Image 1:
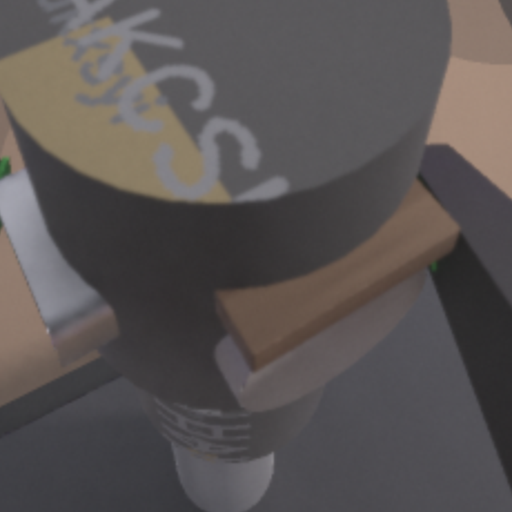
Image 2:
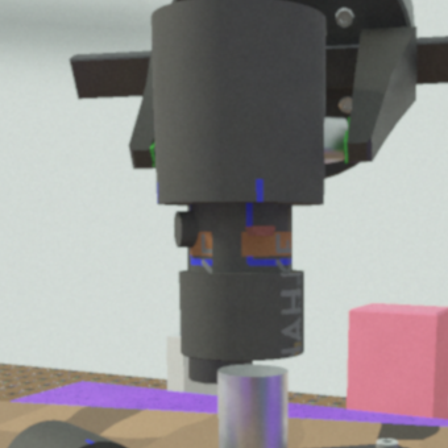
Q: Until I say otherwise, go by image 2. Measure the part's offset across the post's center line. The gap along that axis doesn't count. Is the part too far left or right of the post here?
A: left
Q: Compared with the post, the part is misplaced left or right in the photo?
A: Left
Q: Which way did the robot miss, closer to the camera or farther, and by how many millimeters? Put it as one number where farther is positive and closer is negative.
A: -4 mm
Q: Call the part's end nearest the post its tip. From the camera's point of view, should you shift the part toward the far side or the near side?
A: The far side
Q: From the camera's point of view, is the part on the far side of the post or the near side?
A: The near side
